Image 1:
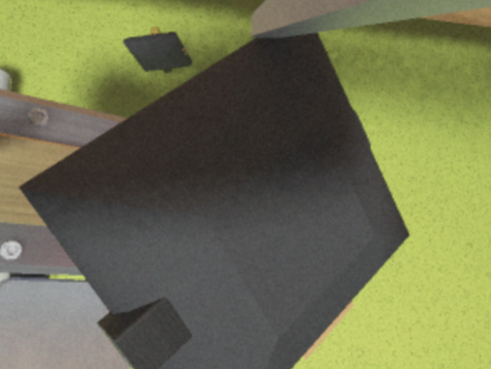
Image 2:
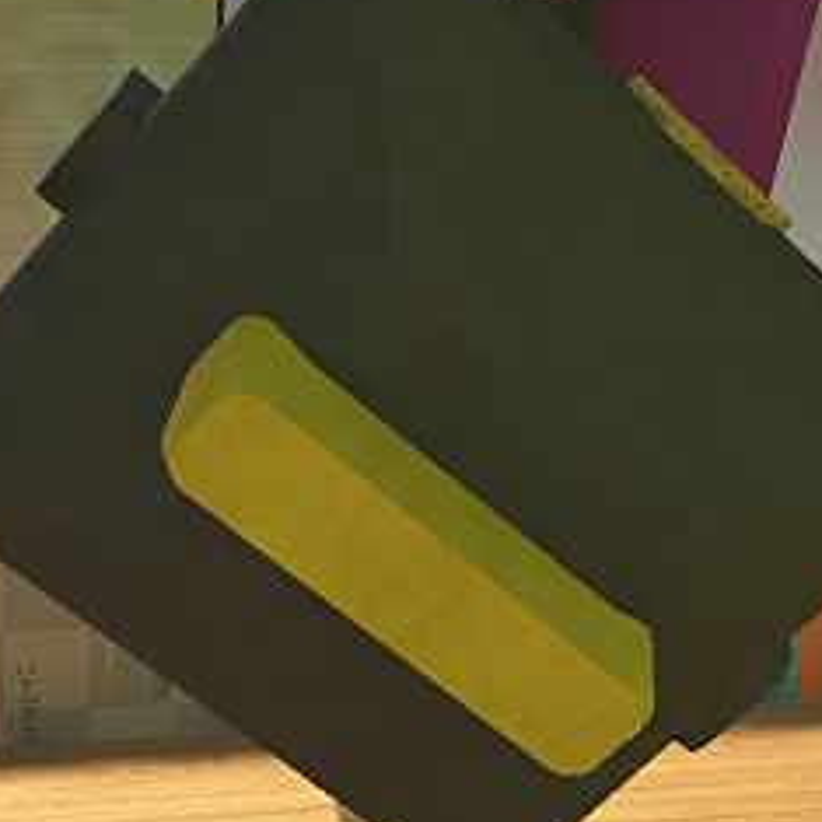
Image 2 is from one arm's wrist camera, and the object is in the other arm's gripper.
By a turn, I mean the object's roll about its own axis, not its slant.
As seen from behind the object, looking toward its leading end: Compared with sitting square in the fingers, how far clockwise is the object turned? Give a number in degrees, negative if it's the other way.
-32
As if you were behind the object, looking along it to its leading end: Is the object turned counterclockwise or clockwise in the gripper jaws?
counterclockwise
